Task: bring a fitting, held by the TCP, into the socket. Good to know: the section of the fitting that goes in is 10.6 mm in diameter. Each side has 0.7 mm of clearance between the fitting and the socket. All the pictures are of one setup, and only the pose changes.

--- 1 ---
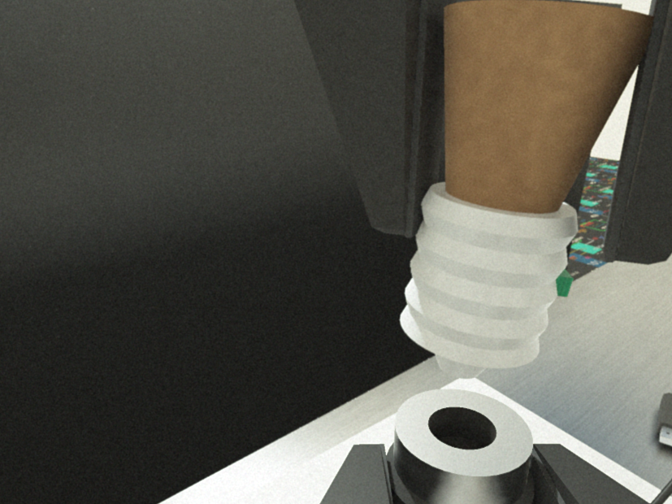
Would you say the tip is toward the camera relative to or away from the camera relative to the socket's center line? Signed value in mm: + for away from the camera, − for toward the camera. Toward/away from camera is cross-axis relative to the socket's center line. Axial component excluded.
-4
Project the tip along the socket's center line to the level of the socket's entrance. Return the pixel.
(451, 438)
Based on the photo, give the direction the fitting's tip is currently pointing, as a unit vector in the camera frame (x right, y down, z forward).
[-0.10, 0.91, 0.40]
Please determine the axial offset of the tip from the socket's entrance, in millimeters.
14 mm

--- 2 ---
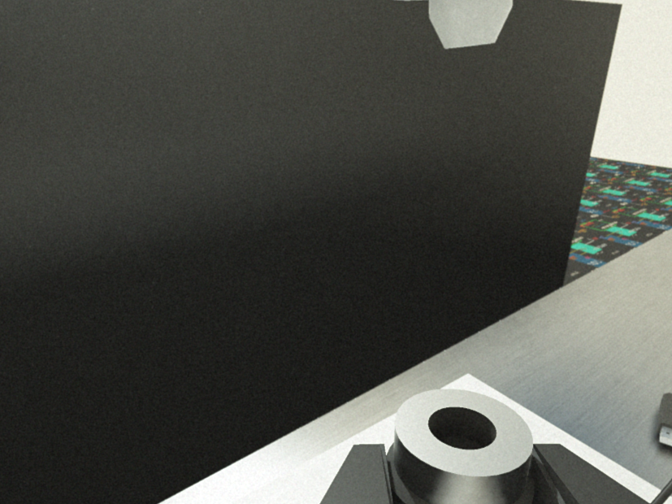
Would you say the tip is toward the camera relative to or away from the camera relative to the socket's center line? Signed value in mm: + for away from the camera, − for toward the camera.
+1
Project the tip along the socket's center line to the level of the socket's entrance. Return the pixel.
(437, 420)
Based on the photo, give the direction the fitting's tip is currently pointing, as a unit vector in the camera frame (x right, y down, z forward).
[0.10, 0.91, 0.40]
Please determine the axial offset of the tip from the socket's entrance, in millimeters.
62 mm

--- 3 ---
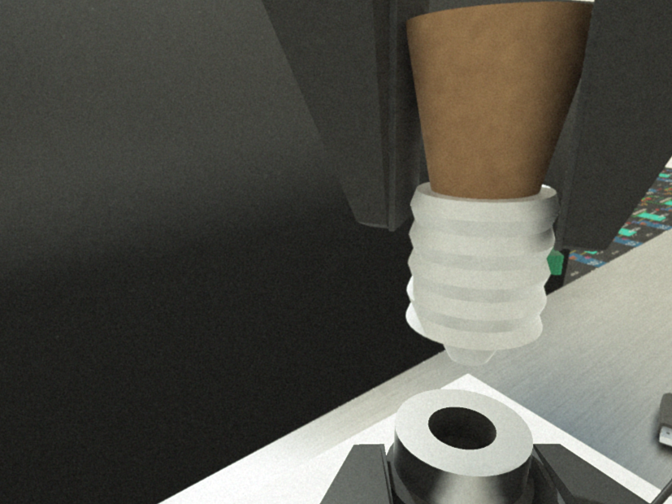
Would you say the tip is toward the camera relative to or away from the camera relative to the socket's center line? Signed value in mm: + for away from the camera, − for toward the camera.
0
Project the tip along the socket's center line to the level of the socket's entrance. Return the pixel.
(461, 426)
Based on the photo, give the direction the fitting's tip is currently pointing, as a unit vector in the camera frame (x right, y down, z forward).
[0.02, 0.93, 0.36]
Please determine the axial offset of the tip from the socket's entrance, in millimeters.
15 mm

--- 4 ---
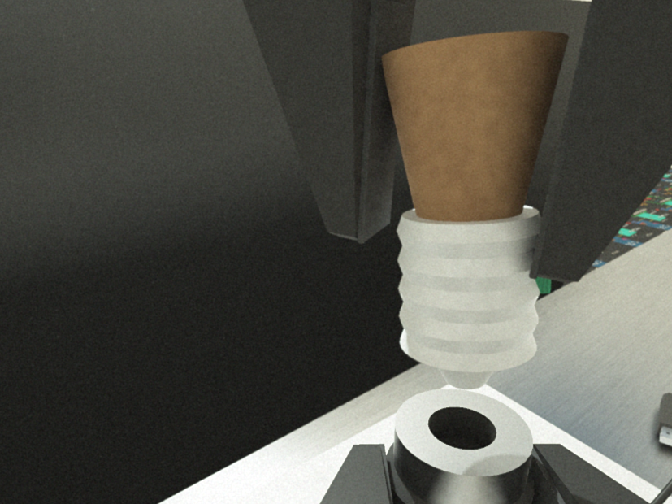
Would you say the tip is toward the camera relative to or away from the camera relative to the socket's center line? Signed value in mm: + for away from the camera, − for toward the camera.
-2
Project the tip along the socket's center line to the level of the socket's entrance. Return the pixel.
(459, 434)
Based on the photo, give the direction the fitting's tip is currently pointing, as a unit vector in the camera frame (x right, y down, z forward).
[0.07, 0.95, 0.29]
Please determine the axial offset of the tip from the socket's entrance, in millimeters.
11 mm

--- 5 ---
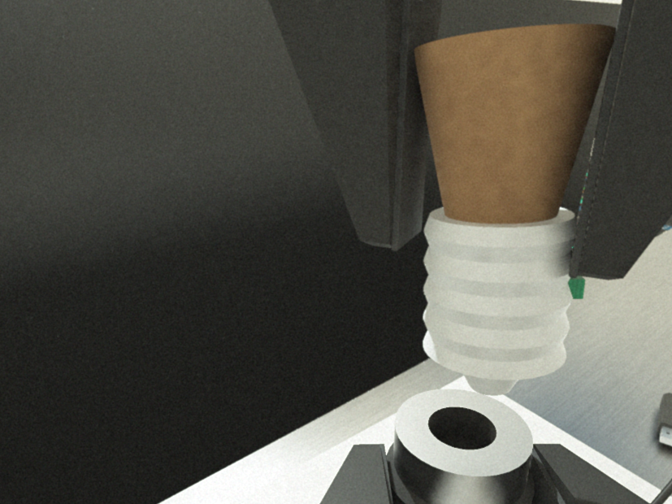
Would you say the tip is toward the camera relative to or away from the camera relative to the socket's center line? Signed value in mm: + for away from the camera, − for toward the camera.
-3
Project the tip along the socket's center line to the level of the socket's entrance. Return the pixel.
(482, 442)
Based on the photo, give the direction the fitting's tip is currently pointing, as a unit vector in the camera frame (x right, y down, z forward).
[0.05, 0.95, 0.31]
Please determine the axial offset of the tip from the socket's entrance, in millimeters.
12 mm

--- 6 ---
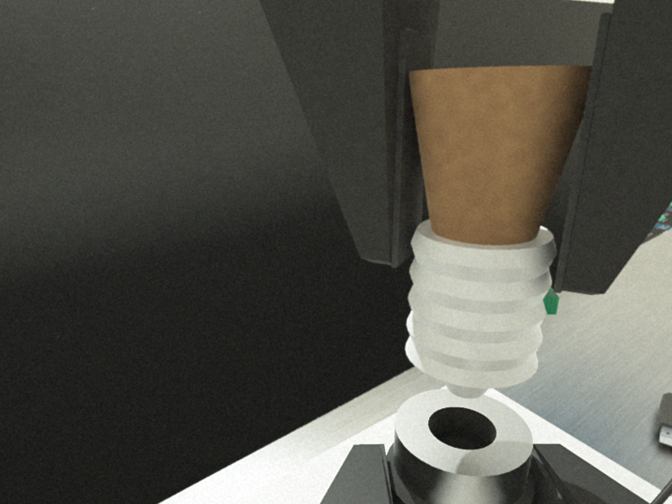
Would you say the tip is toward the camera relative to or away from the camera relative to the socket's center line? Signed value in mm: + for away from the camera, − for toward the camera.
0
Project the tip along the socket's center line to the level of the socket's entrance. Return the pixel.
(461, 426)
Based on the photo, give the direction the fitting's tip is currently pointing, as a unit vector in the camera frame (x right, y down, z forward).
[0.01, 0.93, 0.37]
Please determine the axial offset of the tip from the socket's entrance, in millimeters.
8 mm

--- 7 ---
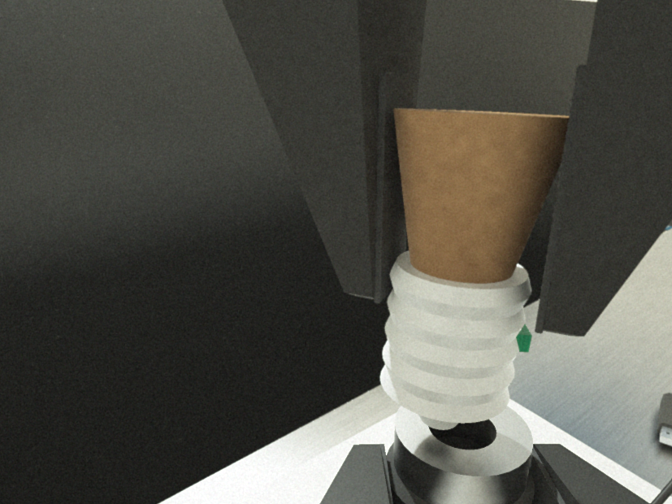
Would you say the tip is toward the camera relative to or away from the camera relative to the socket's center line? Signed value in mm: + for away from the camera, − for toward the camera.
-3
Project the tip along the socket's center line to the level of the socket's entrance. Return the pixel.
(437, 432)
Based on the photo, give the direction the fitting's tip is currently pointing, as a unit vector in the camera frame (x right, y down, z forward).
[-0.04, 0.93, 0.36]
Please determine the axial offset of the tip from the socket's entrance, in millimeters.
3 mm

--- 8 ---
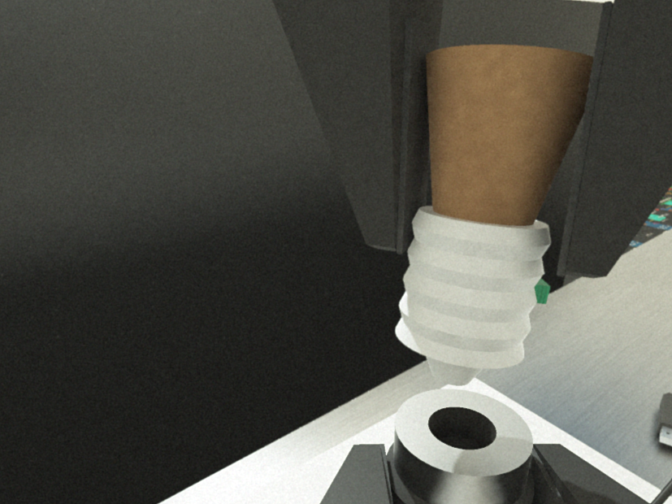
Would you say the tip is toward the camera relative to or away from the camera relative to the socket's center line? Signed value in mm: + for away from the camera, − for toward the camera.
0
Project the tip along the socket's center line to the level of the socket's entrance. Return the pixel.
(446, 423)
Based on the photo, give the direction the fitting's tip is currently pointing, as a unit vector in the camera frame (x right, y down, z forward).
[-0.10, 0.95, 0.29]
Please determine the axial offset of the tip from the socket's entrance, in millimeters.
10 mm
